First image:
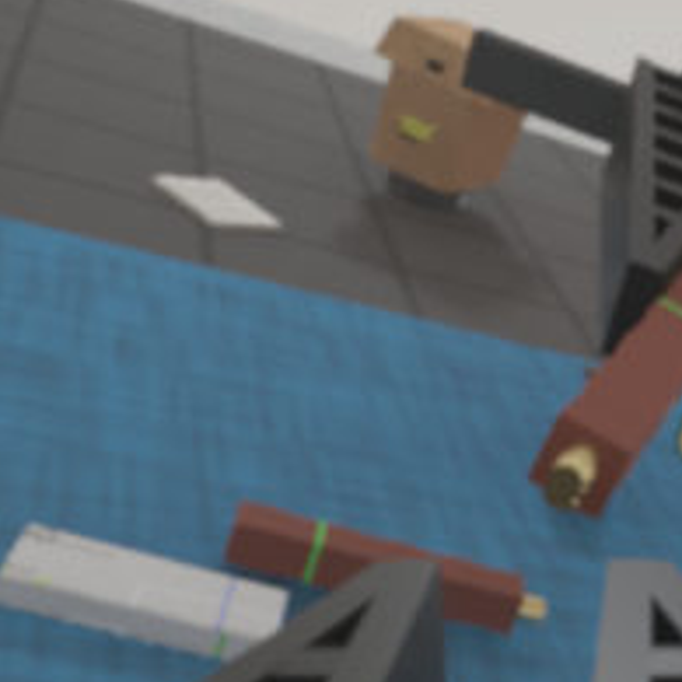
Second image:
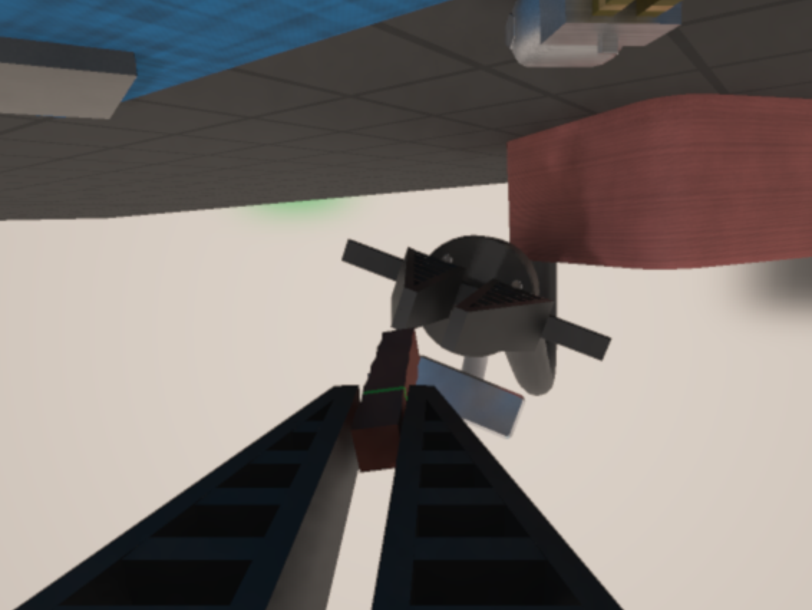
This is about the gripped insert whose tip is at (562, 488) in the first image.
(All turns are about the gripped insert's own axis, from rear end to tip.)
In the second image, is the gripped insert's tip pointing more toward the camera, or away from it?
Away
